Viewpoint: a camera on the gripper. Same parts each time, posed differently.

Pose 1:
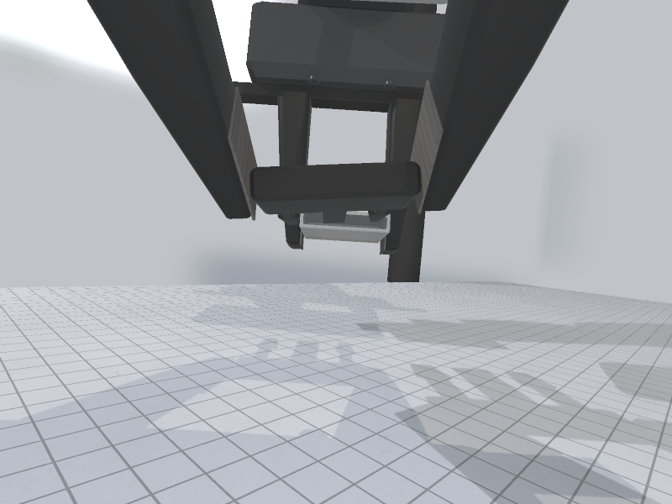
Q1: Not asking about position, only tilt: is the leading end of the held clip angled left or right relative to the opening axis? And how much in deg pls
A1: 0°

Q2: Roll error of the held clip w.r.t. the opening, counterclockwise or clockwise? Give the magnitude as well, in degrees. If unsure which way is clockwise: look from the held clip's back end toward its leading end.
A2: 6° counterclockwise

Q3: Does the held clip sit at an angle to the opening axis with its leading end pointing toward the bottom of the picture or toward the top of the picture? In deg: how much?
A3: 0°

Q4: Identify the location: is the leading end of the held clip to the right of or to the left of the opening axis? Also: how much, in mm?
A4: 5.0 mm left
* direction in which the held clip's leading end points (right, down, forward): [-0.02, 0.09, 1.00]

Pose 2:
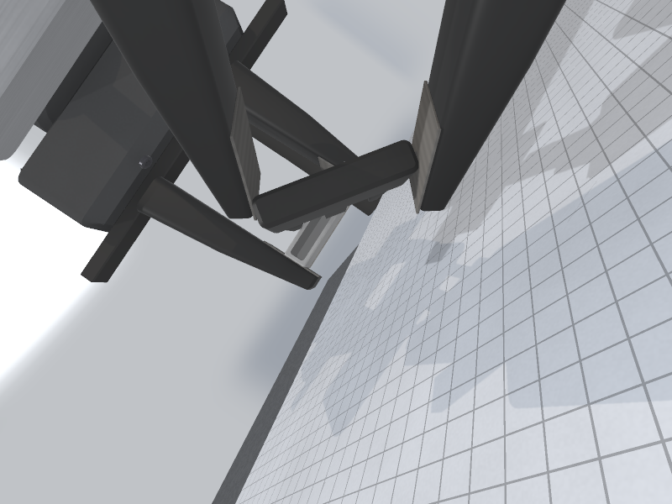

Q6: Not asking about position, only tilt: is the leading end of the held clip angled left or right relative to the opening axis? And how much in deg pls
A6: 0°

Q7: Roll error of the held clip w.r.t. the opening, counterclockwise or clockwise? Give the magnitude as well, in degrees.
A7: 36° clockwise

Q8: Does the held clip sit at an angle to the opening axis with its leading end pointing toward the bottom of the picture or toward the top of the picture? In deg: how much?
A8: 2° up

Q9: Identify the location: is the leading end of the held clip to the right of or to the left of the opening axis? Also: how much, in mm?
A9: 2.8 mm right
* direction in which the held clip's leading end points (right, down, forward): [-0.02, 0.02, 1.00]

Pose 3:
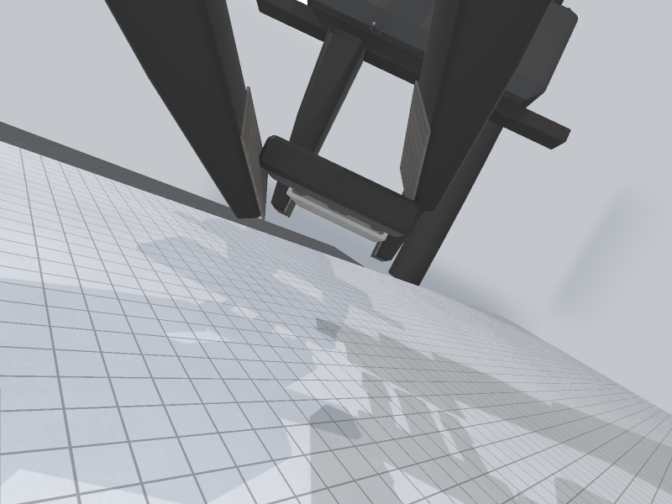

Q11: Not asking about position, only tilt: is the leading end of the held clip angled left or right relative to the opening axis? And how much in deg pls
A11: 0°

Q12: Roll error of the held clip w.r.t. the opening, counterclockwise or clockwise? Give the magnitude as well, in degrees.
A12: 0°

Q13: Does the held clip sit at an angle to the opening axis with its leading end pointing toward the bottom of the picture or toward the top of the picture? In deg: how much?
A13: 0°

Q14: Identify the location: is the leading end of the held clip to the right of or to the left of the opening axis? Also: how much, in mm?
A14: 0.1 mm right
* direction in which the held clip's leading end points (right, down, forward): [0.02, -0.01, 1.00]

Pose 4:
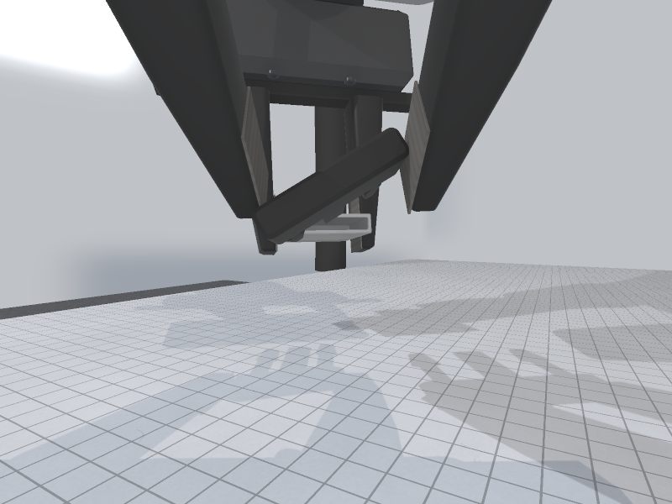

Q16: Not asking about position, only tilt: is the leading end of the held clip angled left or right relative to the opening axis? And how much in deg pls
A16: 14° right

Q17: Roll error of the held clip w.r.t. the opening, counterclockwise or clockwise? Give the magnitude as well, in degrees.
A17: 29° counterclockwise

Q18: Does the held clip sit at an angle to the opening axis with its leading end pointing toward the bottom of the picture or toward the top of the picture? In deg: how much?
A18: 1° up

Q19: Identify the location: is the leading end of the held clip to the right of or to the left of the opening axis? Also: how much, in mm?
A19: 5.3 mm left
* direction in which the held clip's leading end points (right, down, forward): [-0.02, 0.05, 1.00]

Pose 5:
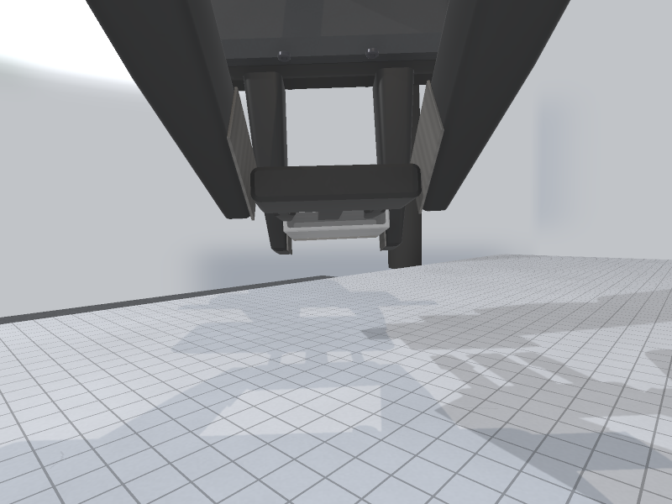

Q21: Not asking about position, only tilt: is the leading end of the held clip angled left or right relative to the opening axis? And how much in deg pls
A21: 3° left

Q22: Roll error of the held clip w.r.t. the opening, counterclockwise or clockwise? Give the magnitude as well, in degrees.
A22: 0°

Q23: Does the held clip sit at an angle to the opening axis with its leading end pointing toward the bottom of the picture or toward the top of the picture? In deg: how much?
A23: 0°

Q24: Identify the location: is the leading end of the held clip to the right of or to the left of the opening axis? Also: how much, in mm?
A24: 2.8 mm left
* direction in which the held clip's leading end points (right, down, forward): [-0.07, 0.06, 1.00]

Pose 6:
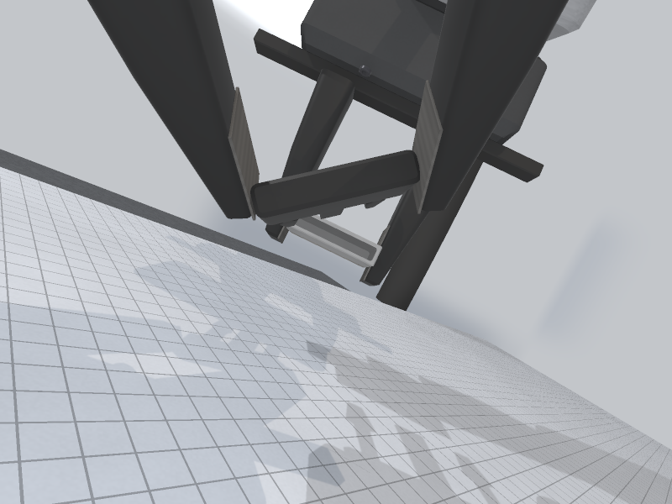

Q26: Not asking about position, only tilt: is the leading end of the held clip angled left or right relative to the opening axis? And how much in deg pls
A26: 2° left

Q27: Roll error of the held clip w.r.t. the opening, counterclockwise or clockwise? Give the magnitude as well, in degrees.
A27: 39° counterclockwise

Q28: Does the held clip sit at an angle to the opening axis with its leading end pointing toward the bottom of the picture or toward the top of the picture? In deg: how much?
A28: 1° up

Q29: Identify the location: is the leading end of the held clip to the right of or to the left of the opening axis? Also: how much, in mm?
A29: 0.8 mm left
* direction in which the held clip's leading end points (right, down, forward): [-0.06, 0.03, 1.00]

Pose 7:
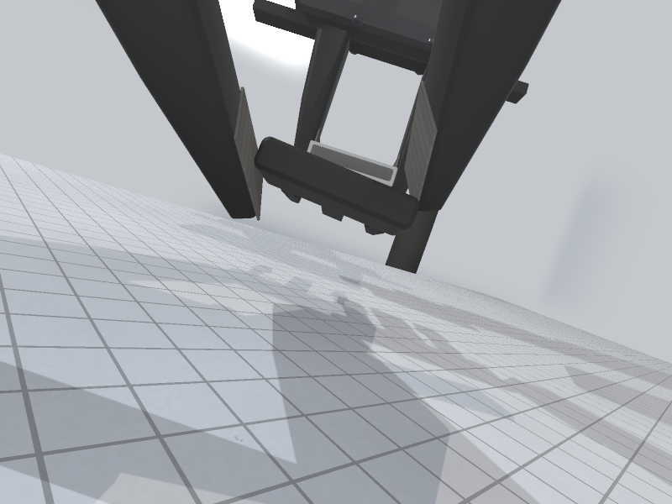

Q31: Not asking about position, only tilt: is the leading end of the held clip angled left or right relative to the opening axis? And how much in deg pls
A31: 0°

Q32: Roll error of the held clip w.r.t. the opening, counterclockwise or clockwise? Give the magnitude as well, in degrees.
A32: 5° clockwise

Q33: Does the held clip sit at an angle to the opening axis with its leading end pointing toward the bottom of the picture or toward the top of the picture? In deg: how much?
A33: 0°

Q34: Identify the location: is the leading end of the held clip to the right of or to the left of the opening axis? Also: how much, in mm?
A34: 7.0 mm left
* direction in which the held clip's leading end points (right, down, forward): [-0.02, 0.04, 1.00]

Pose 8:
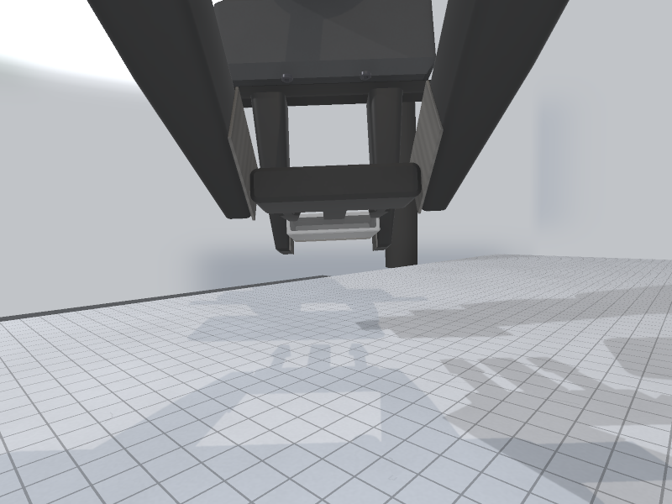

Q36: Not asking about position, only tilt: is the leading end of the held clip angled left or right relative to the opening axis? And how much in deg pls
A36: 0°

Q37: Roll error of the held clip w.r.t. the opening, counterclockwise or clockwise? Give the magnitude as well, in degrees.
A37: 0°

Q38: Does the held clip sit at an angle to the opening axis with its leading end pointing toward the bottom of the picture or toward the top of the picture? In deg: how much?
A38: 0°

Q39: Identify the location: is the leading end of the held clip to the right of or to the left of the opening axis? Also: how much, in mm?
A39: 0.0 mm
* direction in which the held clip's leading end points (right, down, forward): [-0.02, 0.05, 1.00]
